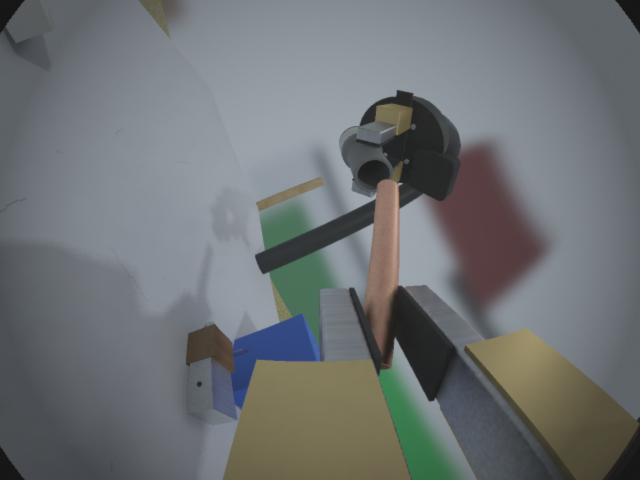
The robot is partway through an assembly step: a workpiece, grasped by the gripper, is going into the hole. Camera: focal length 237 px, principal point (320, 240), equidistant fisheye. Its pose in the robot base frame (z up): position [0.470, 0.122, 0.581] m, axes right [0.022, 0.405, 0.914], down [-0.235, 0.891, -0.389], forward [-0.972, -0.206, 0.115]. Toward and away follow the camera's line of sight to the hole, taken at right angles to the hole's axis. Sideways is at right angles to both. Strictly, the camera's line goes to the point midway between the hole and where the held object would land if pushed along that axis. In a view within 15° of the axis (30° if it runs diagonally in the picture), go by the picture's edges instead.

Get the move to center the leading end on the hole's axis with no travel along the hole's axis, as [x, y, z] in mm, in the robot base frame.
[-6.0, 4.2, -1.1]
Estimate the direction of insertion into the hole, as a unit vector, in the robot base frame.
[-0.58, -0.75, 0.32]
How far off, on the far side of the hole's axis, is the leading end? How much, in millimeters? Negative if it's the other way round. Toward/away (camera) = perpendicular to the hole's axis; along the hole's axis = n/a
-6.5
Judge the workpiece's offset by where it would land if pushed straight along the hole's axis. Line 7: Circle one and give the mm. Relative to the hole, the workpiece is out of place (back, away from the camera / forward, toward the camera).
Forward, toward the camera, 6.5 mm
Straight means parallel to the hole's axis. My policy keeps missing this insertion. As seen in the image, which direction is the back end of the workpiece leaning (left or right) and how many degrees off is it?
Left, 16 degrees
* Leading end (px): (387, 188)
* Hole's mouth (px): (373, 175)
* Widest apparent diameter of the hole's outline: 33 px
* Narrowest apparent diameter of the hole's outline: 29 px
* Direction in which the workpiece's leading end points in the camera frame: [0.22, -0.74, 0.64]
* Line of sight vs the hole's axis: 28°
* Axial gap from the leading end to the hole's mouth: 29.9 mm
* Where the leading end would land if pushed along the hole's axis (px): (374, 164)
